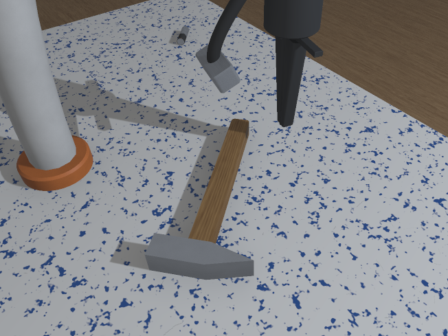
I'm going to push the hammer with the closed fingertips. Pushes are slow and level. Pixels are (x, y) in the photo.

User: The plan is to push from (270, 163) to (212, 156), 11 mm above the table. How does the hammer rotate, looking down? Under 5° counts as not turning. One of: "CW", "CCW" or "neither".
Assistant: CCW
